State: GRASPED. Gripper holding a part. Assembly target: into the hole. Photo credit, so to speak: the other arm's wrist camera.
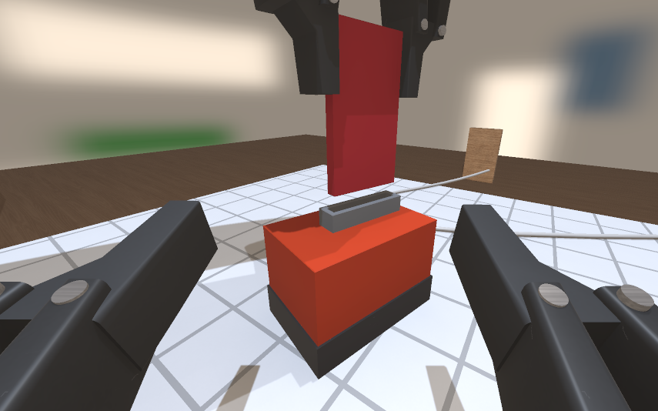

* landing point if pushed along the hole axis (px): [363, 200]
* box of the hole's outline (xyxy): [326, 191, 394, 211]
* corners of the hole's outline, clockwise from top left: [326, 207], [386, 191], [394, 194], [334, 211]
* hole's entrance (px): [362, 200]
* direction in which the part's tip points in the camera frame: [-0.02, 0.94, 0.33]
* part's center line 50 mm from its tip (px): [365, 86]
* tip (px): [363, 187]
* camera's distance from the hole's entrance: 14.4 cm
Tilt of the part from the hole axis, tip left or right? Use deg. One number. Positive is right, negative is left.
0
